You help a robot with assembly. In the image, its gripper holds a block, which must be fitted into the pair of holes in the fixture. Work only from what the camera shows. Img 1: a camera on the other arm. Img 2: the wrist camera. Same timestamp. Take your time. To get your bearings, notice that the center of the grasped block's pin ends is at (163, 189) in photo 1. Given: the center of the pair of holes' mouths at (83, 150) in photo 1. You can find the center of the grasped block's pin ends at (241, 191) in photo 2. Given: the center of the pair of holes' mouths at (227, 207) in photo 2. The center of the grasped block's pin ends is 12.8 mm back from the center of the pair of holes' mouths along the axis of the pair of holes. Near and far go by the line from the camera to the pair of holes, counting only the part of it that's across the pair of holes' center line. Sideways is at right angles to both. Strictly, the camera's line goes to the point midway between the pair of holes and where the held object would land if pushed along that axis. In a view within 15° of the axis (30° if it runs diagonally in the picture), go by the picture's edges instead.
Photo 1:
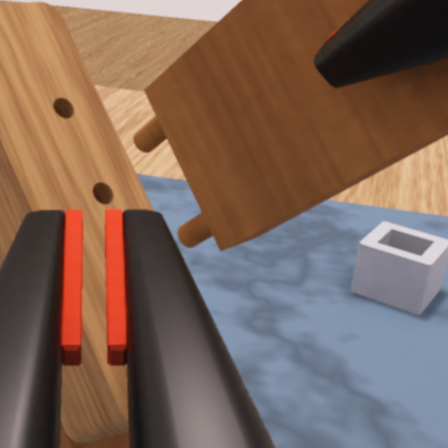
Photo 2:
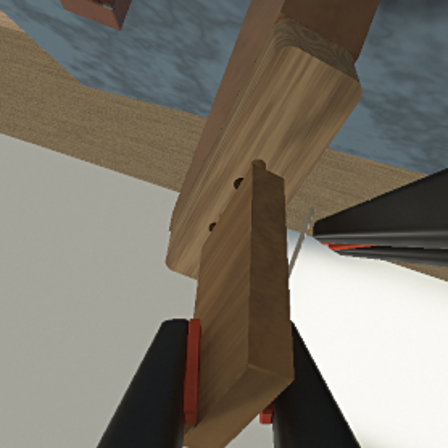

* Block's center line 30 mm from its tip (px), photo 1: (281, 106)
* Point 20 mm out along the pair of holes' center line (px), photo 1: (140, 97)
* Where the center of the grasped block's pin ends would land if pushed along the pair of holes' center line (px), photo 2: (242, 166)
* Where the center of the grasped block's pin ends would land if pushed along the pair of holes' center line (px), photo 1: (124, 217)
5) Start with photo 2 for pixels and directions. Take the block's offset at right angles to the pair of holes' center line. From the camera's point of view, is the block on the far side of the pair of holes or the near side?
The near side
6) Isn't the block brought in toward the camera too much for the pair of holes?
Yes
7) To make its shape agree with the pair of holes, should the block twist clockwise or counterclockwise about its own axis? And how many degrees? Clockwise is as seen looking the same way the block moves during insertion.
Counterclockwise, 0.7°
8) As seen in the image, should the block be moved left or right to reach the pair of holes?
Left
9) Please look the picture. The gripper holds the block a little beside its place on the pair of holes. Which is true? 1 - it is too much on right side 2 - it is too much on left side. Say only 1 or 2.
1
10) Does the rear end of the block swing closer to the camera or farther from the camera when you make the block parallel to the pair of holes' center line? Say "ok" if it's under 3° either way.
ok
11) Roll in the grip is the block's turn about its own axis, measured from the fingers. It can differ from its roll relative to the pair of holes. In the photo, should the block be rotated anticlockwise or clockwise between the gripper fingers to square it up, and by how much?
It should be rotated 26.8° anticlockwise between the fingers.
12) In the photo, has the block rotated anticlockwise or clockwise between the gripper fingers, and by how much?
It has rotated 26.8° clockwise between the fingers.
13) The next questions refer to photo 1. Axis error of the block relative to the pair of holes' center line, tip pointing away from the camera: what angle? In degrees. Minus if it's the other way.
0.0
